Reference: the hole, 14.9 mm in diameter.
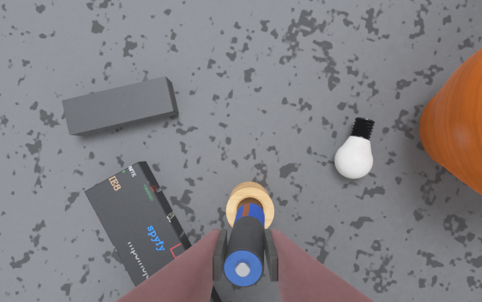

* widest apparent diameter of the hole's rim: 28 px
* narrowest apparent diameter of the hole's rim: 27 px
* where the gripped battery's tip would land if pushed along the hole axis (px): (250, 211)
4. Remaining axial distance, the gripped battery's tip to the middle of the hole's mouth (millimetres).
Can't tell exactly when looking along the axis: probably 5 to 23 mm. A side view would help.
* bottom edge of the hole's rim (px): (250, 225)
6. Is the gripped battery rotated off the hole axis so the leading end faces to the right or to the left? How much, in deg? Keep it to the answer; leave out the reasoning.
right, 4 deg
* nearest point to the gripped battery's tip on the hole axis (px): (250, 216)
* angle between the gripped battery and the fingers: 9 deg
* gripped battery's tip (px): (250, 216)
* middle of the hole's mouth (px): (250, 211)
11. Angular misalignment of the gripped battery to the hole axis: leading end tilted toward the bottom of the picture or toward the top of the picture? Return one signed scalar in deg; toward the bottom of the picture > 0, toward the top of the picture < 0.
-8
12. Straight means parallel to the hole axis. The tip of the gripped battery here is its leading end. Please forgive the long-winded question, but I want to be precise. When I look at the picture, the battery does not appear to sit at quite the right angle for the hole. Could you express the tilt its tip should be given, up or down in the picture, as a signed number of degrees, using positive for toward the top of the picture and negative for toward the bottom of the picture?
-8°
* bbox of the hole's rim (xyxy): [236, 197, 263, 225]
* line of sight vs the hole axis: 11 deg
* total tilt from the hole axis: 9 deg
